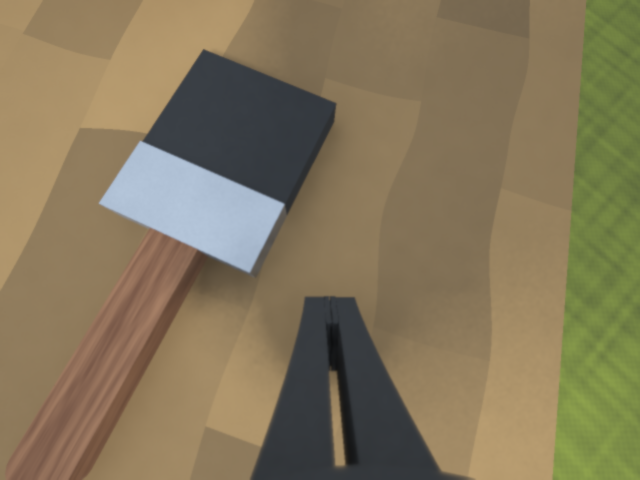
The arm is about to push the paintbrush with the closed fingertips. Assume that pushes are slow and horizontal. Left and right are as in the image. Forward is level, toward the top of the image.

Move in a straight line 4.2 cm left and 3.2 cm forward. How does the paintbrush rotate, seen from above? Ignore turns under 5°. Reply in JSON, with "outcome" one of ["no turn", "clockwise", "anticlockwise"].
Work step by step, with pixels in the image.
The push goes from (328, 318) to (209, 225).
In the image, it goes mostly left.
The center of mass is at (195, 216).
The push's line passes through the center of mass.
Pushing left, through the center of mass, slides it with almost no turn.
Answer: {"outcome": "no turn"}
